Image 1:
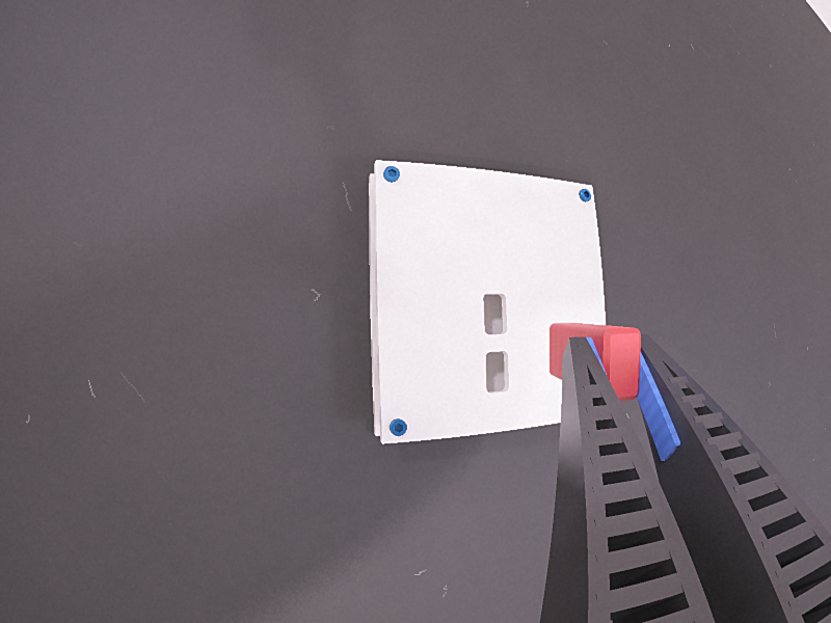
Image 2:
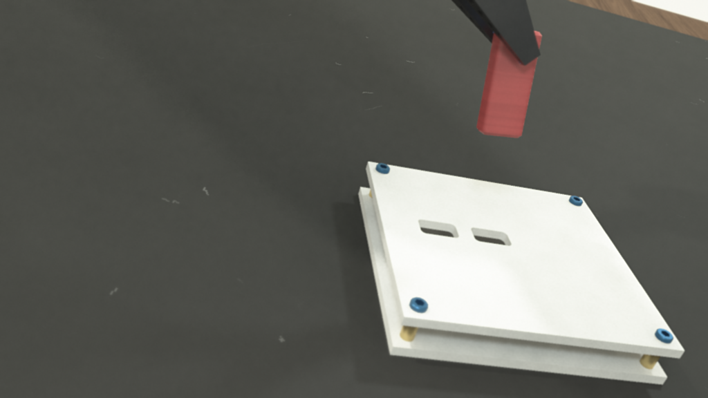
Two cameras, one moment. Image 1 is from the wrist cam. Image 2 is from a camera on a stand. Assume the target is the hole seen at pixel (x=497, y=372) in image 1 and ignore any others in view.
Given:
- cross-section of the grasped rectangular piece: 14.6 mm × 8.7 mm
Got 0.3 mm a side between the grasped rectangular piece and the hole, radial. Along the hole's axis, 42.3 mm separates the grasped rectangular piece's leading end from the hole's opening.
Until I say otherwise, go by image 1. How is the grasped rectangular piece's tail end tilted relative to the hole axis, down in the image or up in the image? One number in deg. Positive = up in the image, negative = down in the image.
-6

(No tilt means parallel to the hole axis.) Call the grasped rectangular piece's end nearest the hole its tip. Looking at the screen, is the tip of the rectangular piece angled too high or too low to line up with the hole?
Too high

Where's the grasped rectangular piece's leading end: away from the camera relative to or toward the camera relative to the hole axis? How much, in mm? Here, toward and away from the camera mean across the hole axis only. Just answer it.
toward, 1.2 mm

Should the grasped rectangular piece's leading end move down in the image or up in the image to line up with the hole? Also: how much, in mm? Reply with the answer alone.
down, 8.6 mm

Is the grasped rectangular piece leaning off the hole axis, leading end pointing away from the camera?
yes
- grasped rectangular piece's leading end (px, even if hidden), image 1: [562, 348]
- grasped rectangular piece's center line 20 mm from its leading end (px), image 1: [591, 356]
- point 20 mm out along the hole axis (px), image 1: [524, 375]
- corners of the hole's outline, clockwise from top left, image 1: [485, 352], [508, 350], [509, 391], [486, 393]
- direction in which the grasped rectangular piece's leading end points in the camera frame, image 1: [-0.02, 0.01, 1.00]
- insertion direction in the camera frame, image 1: [-0.27, 0.09, 0.96]
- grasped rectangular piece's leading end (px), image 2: [498, 134]
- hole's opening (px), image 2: [438, 228]
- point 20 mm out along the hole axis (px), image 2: [455, 184]
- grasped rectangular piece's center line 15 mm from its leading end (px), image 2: [506, 91]
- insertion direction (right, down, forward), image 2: [-0.24, 0.83, 0.50]
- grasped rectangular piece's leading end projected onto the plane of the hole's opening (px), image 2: [460, 231]
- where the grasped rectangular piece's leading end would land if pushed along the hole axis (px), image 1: [496, 348]
